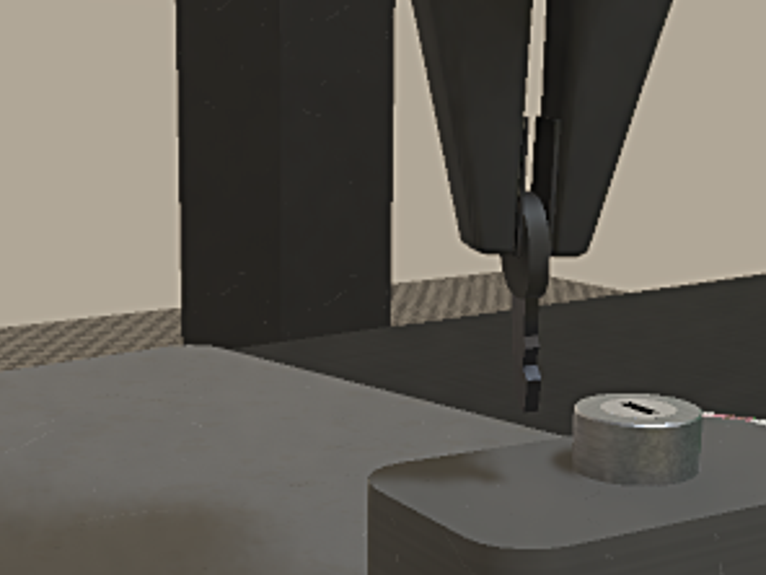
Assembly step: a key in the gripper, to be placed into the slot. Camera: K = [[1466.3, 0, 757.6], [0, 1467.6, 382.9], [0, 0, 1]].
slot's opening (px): (638, 408)
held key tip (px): (528, 409)
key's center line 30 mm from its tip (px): (523, 246)
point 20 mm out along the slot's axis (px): (644, 306)
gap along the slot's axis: 3 mm
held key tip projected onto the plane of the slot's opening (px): (528, 423)
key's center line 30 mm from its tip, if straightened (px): (534, 245)

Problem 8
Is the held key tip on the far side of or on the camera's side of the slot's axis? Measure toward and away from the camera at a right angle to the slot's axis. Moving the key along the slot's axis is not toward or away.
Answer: camera's side

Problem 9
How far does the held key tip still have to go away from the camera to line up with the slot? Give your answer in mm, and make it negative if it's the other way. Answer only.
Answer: 15

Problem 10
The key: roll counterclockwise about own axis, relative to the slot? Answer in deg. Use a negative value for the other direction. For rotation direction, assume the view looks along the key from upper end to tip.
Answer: -16

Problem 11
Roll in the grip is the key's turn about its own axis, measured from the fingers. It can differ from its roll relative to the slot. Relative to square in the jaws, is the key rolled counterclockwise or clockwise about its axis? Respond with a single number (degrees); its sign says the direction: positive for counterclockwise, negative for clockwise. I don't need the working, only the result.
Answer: 0

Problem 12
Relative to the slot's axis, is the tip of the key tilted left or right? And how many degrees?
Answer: right, 3°

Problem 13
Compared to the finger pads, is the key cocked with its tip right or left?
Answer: right
